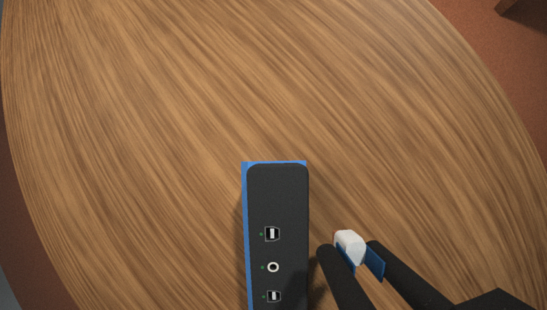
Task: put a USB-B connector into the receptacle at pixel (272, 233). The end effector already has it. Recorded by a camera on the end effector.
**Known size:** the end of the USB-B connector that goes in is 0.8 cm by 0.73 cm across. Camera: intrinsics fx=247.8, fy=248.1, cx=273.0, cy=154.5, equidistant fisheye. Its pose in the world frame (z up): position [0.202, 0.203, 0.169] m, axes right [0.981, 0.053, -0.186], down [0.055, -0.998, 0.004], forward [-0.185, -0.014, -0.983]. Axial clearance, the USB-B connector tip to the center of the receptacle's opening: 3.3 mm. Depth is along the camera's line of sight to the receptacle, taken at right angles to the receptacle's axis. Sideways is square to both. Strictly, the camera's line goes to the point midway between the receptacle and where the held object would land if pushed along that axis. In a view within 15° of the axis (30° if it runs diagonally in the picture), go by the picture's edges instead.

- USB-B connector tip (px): [337, 236]
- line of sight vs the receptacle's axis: 18°
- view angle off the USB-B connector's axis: 25°
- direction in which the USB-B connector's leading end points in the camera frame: [-0.04, 0.02, 1.00]
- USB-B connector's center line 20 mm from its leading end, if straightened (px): [346, 247]
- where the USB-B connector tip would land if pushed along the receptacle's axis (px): [336, 234]

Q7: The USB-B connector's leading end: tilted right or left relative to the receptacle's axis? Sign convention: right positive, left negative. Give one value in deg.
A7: -2

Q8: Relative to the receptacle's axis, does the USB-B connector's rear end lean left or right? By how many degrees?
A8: 2° right

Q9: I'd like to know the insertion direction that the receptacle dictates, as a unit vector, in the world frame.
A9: [-0.19, -0.01, -0.98]

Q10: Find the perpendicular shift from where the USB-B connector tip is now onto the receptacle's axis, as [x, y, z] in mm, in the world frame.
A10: [-39.0, -0.7, 7.4]

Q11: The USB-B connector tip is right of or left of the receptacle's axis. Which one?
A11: right

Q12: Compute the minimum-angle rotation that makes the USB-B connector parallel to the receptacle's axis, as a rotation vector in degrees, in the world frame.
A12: [1, -2, 0]

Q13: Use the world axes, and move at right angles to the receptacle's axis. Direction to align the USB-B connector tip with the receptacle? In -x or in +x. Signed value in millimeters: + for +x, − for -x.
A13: -39.0

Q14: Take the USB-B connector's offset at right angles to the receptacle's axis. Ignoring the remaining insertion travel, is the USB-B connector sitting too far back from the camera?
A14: Yes.

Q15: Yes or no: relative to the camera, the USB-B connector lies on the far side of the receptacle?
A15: Yes

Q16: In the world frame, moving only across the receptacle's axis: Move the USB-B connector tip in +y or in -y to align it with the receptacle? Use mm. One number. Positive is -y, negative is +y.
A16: 0.7
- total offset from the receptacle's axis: 39.7 mm
